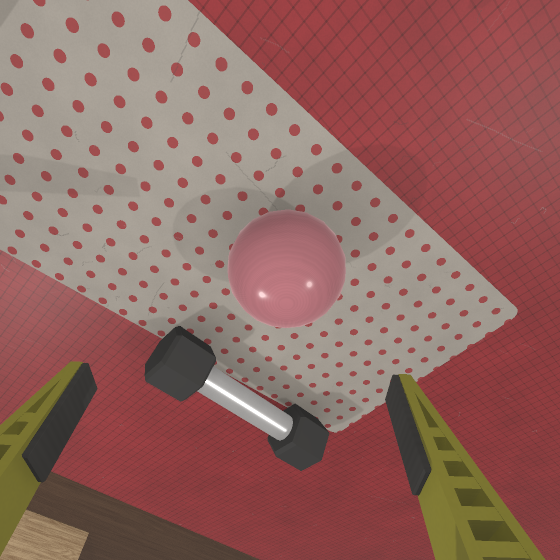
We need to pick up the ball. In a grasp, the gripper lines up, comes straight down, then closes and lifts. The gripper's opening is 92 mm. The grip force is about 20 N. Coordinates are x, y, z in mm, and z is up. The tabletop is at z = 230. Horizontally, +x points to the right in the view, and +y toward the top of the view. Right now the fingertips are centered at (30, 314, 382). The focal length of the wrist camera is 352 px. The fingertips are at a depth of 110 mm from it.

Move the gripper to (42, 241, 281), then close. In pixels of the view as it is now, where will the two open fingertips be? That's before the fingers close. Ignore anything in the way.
(212, 336) and (351, 341)

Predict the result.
The fingers miss it, and close on air.
